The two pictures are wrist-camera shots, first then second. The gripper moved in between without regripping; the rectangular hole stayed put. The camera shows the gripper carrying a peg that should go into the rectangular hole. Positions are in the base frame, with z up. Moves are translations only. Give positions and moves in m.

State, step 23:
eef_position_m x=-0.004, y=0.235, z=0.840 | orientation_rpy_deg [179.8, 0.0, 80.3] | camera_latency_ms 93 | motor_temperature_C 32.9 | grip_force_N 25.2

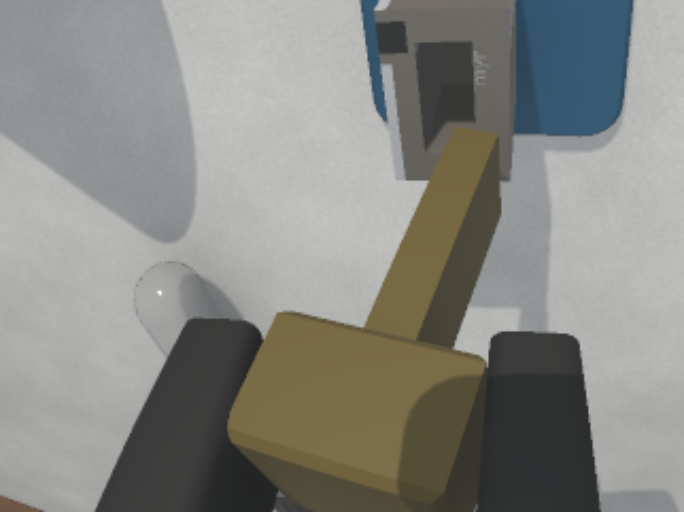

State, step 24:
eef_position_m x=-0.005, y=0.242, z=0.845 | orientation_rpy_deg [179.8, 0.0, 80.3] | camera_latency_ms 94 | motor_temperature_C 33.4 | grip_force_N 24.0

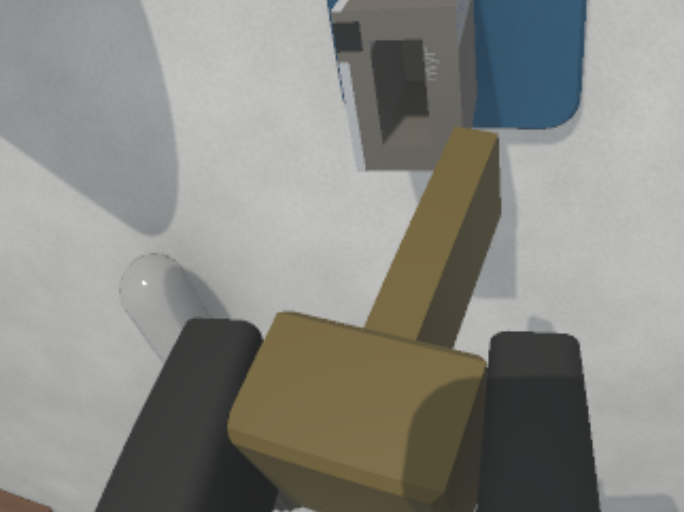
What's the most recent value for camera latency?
94 ms
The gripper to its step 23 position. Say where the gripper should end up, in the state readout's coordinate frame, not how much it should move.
x=-0.004, y=0.235, z=0.840
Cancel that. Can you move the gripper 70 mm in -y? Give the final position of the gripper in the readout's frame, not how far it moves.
x=-0.005, y=0.172, z=0.845
